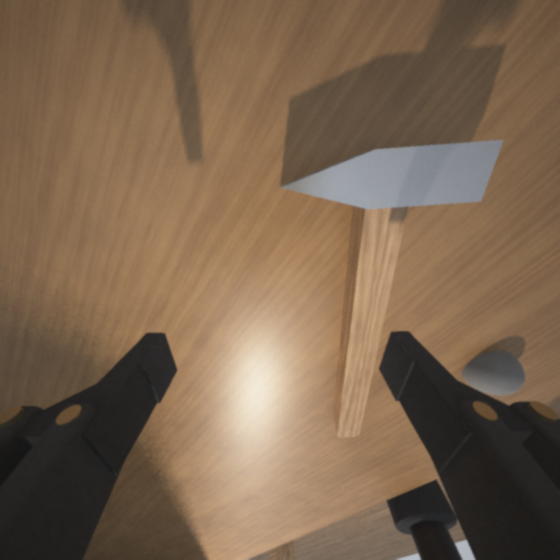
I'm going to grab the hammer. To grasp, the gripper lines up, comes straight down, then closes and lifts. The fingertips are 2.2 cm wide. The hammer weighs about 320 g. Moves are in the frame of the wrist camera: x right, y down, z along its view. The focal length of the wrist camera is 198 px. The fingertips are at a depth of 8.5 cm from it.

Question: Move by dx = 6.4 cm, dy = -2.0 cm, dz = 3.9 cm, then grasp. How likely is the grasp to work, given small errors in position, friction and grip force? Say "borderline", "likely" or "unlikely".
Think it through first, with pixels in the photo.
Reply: Open fingertips: [308, 297] and [453, 296]
Their height above the table: 1.1 cm
Way in: clear.
The fingers overlap it by 0.6 cm from their tips.
Width at the pads: 2.3 cm
Once gripped, the pads press on it head-on.
Weight: about 320 g
Center of mass: [385, 212], 5.1 cm horizontally from the middle of where it's gripped
The pads can hold that.
Answer: likely
